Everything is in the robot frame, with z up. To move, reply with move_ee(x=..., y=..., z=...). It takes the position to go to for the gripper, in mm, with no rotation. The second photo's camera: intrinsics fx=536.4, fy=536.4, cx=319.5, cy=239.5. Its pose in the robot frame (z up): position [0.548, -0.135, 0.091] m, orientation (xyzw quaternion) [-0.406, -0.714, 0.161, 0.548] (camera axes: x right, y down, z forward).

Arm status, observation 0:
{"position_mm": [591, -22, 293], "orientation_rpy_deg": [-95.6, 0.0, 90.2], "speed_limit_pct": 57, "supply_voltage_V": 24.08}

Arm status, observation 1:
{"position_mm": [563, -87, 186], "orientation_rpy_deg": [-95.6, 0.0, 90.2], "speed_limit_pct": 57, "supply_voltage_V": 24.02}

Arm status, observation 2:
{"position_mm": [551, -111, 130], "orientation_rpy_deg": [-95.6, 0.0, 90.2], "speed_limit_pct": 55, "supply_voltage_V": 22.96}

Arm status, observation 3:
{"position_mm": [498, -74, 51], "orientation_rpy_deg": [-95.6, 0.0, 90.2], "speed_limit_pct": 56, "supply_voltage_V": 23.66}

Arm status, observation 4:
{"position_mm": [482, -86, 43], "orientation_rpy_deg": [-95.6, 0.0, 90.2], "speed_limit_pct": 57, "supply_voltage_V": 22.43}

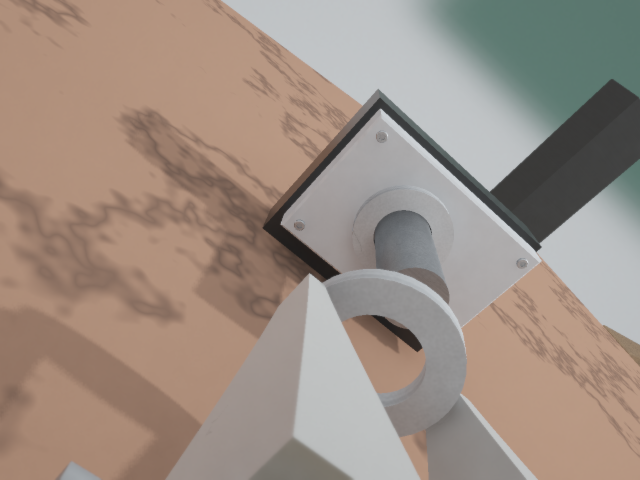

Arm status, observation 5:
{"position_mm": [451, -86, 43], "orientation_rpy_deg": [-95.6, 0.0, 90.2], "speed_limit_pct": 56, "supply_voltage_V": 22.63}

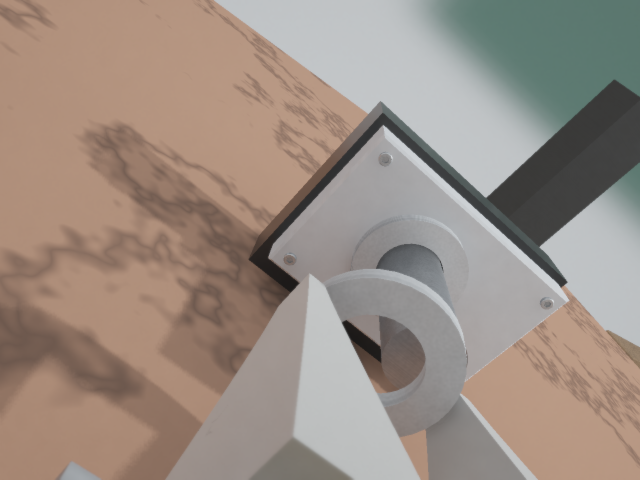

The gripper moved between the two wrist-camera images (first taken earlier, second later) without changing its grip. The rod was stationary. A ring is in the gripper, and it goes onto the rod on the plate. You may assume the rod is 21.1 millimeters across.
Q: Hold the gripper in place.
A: move_ee(x=451, y=-86, z=43)
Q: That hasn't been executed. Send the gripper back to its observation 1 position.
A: move_ee(x=563, y=-87, z=186)
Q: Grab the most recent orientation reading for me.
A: [-95.6, 0.0, 90.2]
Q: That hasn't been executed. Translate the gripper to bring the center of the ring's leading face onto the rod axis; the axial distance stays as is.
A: move_ee(x=451, y=-69, z=43)
